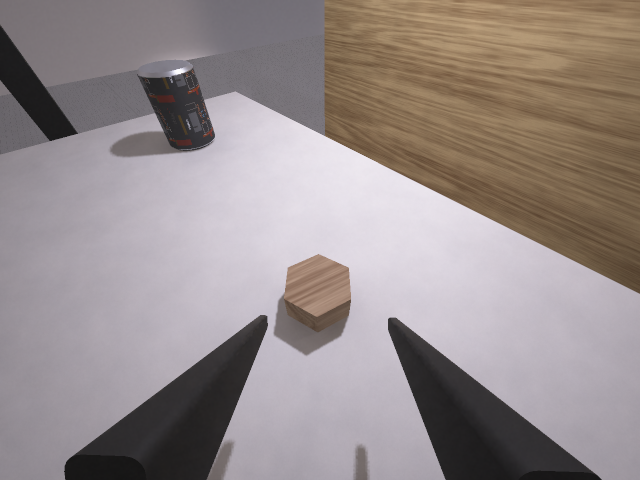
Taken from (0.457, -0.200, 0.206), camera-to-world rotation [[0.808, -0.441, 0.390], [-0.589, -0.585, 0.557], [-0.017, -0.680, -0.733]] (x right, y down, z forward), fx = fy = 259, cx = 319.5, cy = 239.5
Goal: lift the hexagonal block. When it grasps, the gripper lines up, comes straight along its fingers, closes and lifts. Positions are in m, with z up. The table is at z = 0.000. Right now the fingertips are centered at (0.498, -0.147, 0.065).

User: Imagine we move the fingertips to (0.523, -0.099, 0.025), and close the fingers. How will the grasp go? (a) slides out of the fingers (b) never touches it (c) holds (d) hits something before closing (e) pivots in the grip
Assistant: c

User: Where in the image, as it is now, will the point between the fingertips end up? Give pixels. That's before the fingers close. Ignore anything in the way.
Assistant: (316, 281)

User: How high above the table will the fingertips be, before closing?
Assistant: 0.025 m
